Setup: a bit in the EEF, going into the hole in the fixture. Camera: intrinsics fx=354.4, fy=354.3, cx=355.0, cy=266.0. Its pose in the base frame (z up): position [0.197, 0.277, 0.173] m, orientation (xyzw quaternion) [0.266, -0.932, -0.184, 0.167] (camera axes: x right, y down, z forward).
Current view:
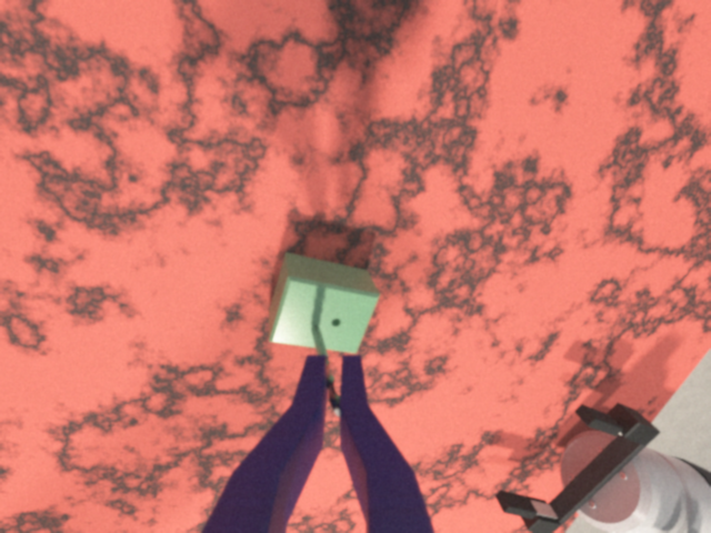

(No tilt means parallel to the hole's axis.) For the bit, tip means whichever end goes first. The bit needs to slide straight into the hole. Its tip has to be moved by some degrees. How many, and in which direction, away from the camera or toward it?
6 degrees, toward the camera.
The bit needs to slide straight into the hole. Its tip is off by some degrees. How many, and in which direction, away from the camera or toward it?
6 degrees, away from the camera.
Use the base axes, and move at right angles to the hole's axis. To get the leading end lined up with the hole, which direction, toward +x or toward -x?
-x
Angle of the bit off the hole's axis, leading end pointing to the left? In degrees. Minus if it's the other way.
3
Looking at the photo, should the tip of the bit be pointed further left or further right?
It should be pointed further right.
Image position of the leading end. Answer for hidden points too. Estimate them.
[315, 328]
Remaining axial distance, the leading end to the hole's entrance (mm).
1.5 mm
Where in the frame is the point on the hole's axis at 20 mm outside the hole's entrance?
[343, 348]
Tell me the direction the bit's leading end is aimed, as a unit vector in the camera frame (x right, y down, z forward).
[-0.24, -0.33, 0.91]
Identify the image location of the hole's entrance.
[336, 322]
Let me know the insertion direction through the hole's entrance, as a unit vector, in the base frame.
[0.00, 0.00, -1.00]
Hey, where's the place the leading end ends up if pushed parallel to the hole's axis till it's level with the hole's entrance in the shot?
[314, 326]
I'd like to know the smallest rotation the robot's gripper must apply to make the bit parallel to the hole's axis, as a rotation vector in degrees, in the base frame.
[-6, -2, 0]
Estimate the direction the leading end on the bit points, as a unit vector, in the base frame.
[-0.04, 0.10, -0.99]
